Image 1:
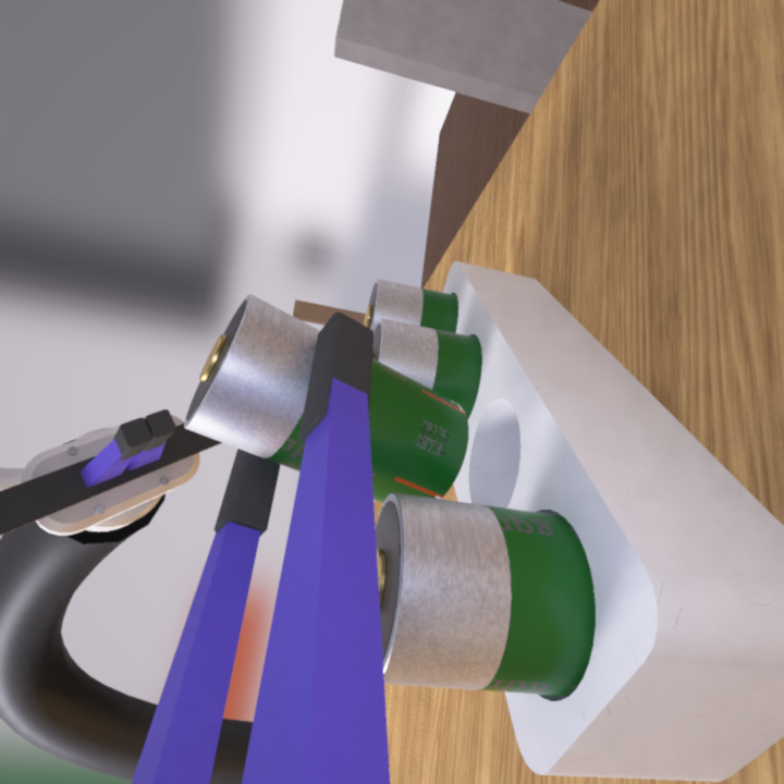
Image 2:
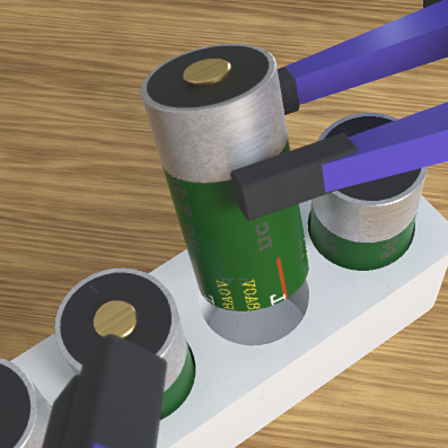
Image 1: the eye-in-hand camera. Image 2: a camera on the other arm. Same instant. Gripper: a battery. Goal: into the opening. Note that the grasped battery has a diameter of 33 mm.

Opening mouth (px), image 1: (491,460)
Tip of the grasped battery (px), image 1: (429,455)
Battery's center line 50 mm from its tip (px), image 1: (261,379)
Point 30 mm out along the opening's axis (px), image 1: (386,443)
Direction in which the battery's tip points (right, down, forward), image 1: [0.81, 0.41, 0.41]
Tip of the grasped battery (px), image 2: (253,274)
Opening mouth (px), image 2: (253,295)
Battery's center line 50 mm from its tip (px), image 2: (217,117)
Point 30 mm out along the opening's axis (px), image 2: (248,242)
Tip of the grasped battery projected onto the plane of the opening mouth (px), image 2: (255,302)
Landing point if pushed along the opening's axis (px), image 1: (488,464)
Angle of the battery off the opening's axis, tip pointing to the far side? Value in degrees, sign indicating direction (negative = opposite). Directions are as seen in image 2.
-21
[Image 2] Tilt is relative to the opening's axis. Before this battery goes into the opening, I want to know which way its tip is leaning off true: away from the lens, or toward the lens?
Toward the lens
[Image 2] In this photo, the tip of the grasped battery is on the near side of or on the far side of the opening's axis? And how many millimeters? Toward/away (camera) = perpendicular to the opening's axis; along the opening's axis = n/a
Near side, 2.6 mm
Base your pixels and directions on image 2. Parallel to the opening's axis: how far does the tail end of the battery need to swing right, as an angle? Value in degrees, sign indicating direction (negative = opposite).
6
